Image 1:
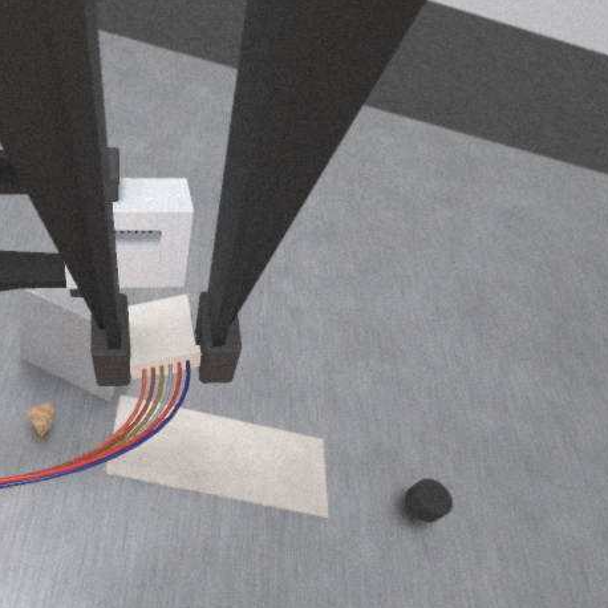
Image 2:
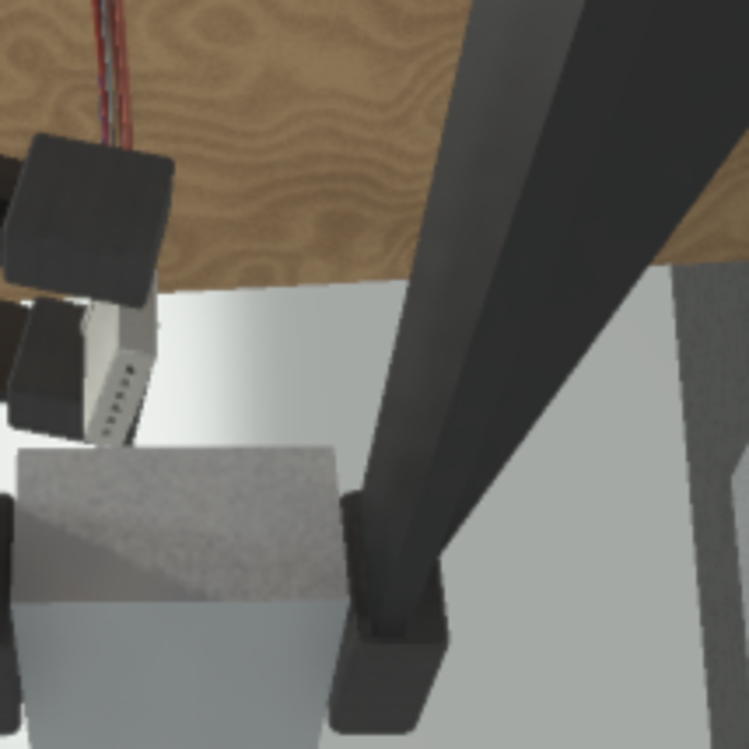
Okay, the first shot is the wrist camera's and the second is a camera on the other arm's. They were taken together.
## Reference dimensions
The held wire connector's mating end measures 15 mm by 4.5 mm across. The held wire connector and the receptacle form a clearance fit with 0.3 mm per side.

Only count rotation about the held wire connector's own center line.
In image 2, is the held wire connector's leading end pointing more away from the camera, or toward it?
toward
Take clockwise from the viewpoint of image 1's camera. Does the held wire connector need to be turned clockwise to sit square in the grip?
yes
